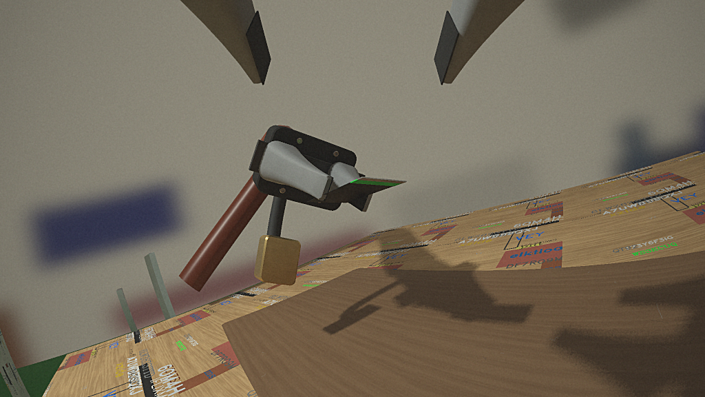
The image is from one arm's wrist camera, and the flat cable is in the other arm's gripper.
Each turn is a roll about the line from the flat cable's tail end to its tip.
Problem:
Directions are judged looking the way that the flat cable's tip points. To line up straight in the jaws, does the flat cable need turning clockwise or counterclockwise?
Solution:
counterclockwise
